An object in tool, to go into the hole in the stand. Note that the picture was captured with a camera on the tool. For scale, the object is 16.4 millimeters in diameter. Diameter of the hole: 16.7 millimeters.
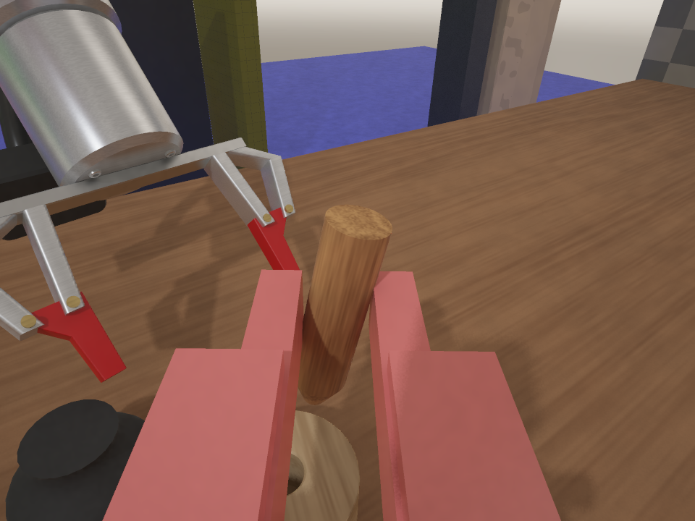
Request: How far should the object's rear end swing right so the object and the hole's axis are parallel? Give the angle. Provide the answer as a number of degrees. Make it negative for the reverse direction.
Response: -10.7

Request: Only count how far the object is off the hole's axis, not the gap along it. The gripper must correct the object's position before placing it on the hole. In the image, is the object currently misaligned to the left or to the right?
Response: To the right
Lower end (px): [313, 395]
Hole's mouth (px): [280, 472]
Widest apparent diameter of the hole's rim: 48 px
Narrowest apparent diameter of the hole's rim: 43 px
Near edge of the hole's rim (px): [281, 495]
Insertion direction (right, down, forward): [-0.02, 0.83, 0.55]
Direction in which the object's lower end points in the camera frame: [-0.20, 0.82, 0.54]
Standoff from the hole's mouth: 39 mm
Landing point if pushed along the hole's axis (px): [315, 468]
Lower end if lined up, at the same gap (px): [273, 399]
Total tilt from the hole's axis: 10.8°
